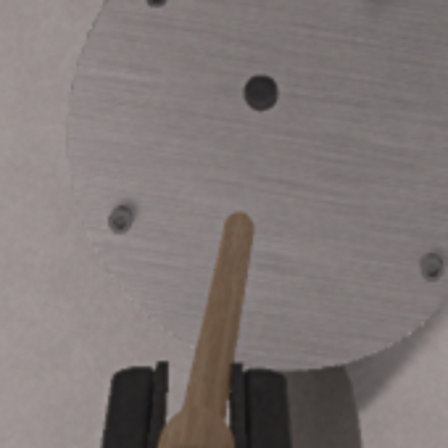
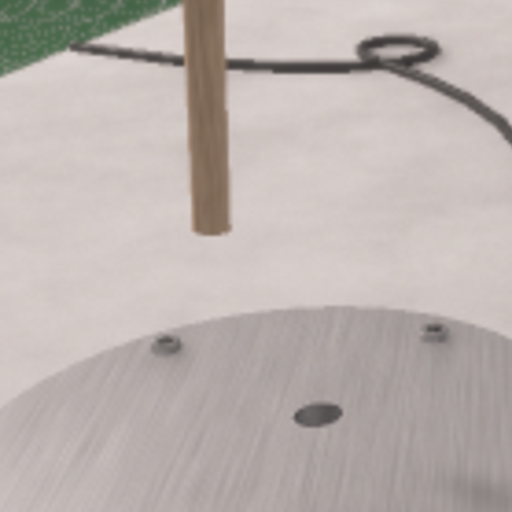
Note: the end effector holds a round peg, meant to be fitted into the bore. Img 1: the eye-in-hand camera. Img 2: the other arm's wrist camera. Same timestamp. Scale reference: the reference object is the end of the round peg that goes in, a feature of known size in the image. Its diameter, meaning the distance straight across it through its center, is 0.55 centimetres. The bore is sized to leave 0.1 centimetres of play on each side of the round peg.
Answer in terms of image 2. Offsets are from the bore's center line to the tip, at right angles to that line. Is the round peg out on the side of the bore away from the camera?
Yes
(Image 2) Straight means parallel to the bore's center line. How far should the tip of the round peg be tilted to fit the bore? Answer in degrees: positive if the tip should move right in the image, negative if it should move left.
+6.3°
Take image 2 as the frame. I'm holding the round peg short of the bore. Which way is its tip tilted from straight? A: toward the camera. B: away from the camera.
A
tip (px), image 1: (239, 229)
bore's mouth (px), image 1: (261, 92)
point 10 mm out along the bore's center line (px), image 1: (262, 112)
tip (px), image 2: (211, 230)
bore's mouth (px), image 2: (318, 414)
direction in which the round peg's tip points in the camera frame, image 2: [-0.05, 0.93, 0.35]
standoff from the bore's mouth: 30.0 mm
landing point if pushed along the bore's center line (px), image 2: (240, 410)
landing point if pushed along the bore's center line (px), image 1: (239, 152)
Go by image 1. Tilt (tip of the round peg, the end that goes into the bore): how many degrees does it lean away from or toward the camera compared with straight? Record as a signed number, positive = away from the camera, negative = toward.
6.1°
